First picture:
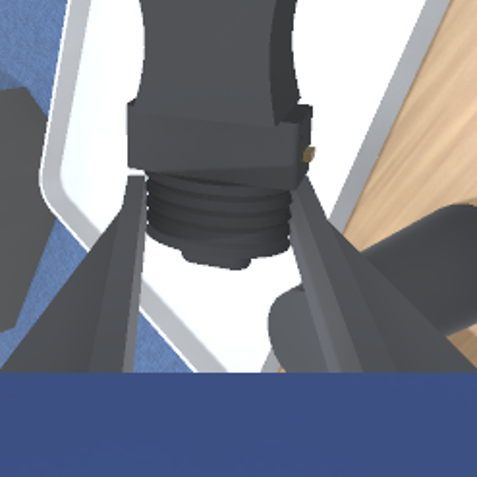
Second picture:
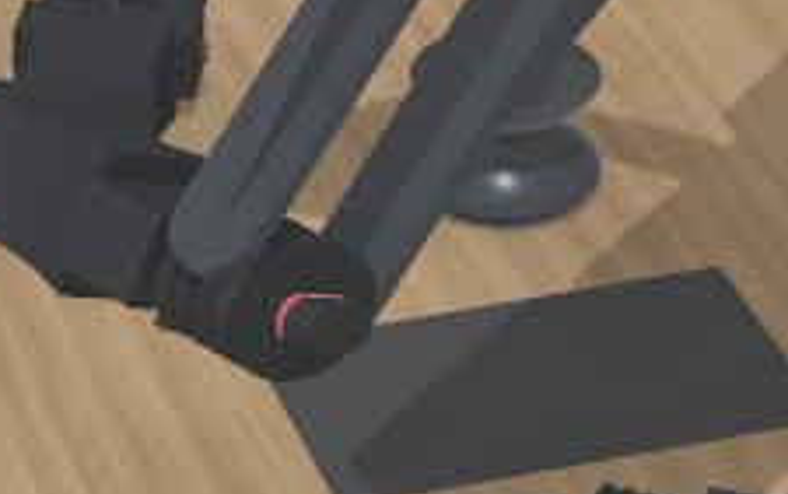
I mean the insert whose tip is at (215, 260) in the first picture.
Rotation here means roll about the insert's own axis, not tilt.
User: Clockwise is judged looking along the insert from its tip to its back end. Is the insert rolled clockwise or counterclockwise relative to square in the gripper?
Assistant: Counterclockwise

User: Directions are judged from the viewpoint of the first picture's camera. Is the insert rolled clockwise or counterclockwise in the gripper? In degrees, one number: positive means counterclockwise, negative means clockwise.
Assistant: -21

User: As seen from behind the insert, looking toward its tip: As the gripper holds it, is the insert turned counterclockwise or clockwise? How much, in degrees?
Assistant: Clockwise, 21°

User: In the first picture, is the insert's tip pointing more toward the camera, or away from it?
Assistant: Away
